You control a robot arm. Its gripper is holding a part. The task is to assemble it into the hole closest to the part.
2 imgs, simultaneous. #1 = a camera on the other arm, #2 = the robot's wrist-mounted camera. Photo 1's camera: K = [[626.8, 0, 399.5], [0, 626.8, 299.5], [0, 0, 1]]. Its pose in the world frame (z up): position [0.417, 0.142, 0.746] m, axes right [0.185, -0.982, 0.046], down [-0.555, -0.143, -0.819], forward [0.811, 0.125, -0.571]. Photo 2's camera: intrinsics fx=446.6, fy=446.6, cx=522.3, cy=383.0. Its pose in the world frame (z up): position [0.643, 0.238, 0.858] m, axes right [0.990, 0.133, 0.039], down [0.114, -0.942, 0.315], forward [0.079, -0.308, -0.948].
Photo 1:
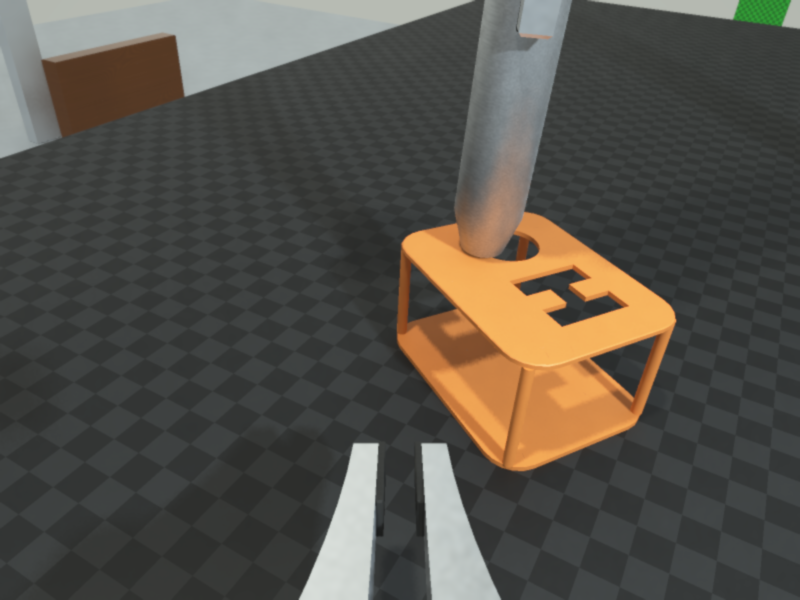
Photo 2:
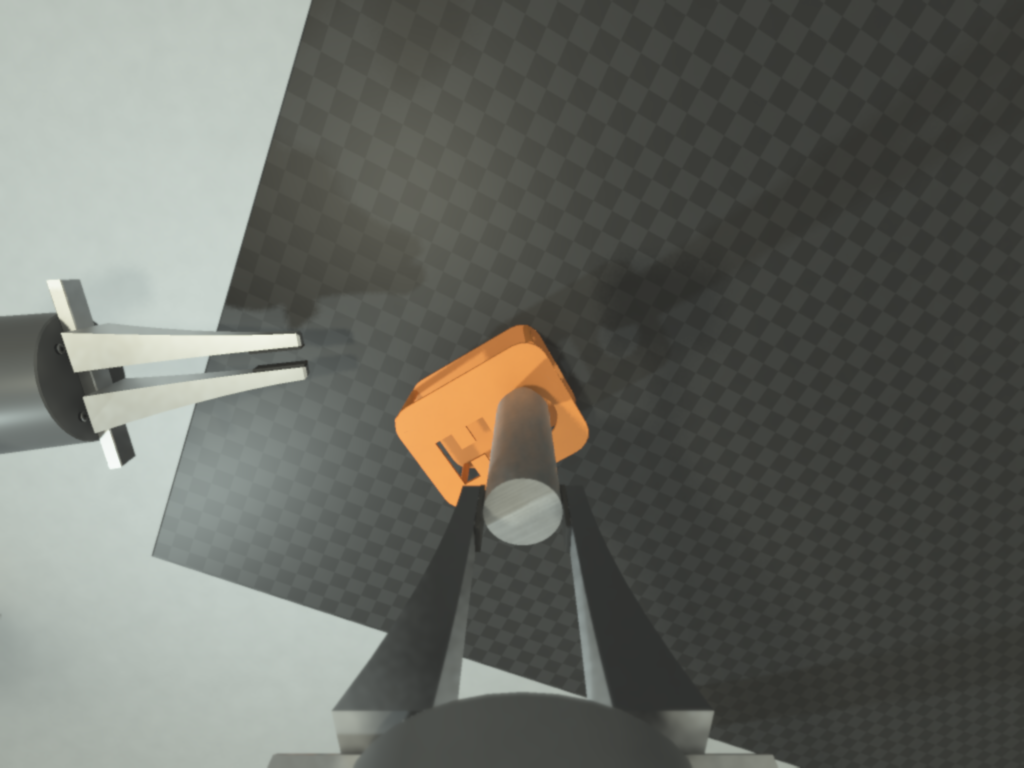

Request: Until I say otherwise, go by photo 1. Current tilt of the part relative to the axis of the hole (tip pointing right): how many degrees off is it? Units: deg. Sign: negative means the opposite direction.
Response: -2
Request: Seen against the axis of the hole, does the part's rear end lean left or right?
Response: Right
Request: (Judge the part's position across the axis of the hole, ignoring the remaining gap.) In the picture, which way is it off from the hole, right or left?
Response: left
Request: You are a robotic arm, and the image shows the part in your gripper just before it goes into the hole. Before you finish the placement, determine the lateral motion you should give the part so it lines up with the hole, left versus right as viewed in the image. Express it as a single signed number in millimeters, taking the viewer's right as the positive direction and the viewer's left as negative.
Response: +11 mm
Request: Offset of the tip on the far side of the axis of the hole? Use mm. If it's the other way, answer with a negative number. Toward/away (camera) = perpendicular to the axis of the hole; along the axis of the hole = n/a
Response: -8
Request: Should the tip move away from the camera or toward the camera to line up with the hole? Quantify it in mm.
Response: Away, 8 mm
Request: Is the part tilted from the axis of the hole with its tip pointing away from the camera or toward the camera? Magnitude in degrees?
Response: Away, 2°
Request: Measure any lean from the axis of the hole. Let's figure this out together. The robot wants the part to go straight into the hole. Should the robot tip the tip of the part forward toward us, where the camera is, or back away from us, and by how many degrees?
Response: Forward toward us, 2 degrees.
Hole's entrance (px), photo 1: [506, 244]
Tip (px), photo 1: [481, 246]
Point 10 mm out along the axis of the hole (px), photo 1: [509, 224]
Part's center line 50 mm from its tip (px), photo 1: [501, 140]
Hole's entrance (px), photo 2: [533, 418]
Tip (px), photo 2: [522, 401]
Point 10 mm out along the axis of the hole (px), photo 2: [534, 425]
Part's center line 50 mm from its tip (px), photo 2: [522, 440]
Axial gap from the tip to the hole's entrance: 2 mm
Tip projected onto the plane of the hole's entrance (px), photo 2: [522, 400]
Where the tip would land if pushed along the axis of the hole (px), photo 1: [481, 249]
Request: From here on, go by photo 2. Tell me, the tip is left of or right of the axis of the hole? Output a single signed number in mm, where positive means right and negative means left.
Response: -5
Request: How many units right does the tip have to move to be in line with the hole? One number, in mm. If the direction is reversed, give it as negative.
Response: 5
